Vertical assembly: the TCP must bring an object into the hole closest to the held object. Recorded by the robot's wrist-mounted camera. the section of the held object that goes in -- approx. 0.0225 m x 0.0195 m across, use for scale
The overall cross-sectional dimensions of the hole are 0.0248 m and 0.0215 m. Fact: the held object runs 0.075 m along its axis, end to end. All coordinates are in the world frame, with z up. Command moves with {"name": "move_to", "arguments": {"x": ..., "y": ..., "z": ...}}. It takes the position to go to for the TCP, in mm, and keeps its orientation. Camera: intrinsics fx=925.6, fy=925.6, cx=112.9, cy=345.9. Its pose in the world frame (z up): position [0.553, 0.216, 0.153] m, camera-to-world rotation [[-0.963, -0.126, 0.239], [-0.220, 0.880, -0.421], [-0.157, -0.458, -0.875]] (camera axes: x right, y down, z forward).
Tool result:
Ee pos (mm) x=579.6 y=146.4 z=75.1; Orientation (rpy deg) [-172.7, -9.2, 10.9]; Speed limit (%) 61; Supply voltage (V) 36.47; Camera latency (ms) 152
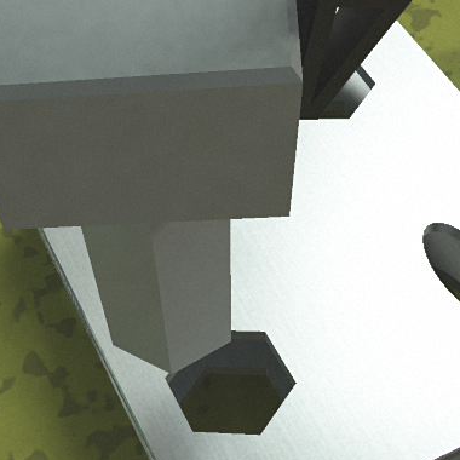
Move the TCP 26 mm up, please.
{"name": "move_to", "arguments": {"x": 579.6, "y": 146.4, "z": 101.1}}

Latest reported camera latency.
152 ms
